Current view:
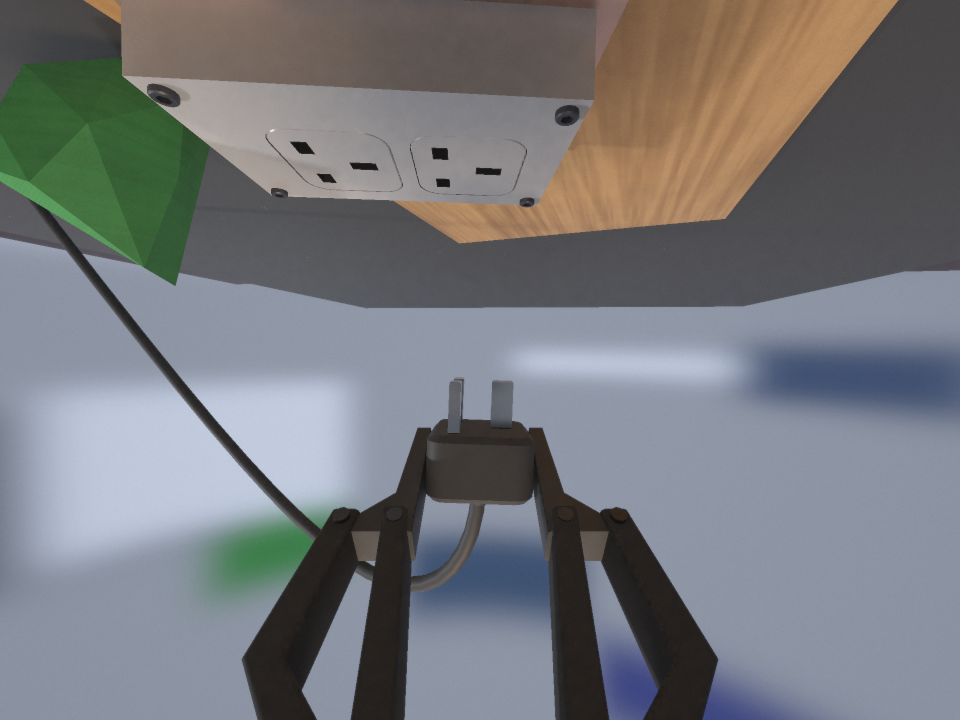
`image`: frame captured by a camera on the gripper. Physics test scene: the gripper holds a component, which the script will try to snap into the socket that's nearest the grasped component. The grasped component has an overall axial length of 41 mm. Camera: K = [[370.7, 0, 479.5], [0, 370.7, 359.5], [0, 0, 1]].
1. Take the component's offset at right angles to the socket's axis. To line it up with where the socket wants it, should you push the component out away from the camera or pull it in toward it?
Pull in
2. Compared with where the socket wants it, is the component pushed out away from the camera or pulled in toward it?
Pushed out
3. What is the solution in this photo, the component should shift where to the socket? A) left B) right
A
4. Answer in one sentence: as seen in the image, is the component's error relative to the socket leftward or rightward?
Its error is rightward.
